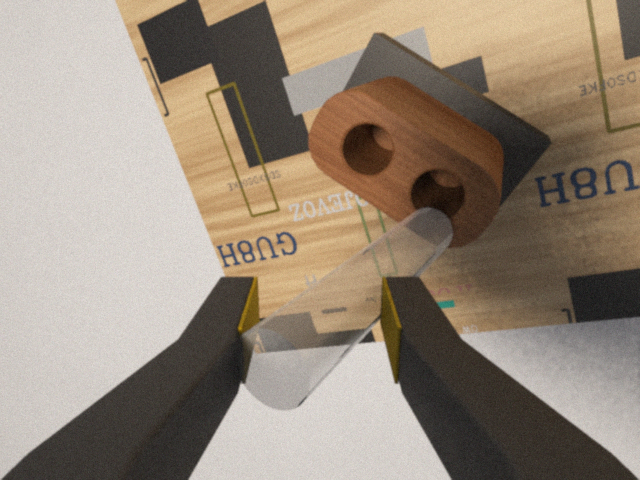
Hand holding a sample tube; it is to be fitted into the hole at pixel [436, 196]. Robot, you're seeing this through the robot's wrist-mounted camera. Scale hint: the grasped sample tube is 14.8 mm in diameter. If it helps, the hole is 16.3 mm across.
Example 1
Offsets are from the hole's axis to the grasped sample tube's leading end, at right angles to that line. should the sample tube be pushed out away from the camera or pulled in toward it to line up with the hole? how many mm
pulled in toward the camera, 10.0 mm

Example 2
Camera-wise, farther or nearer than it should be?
Farther

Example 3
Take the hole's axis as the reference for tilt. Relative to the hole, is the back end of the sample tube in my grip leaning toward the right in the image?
No
